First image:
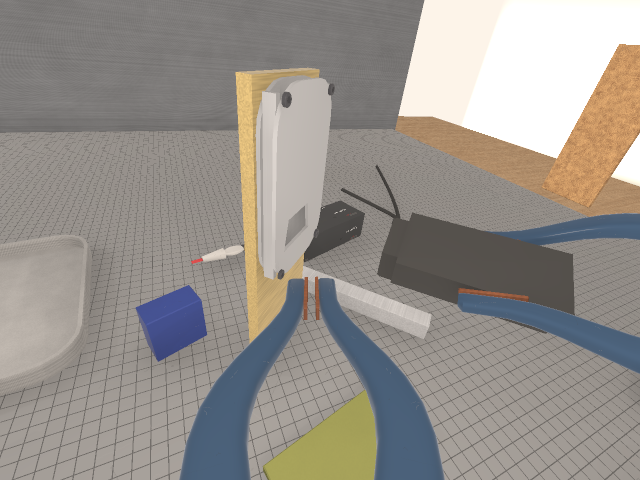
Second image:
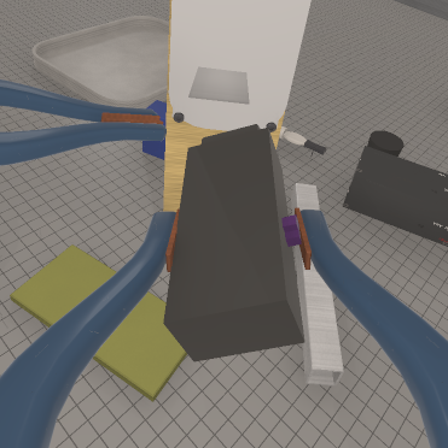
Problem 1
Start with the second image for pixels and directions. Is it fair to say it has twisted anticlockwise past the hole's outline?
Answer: Yes
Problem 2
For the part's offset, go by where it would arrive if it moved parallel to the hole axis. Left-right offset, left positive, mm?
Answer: -7.2 mm
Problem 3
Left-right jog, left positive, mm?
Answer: 7.2 mm
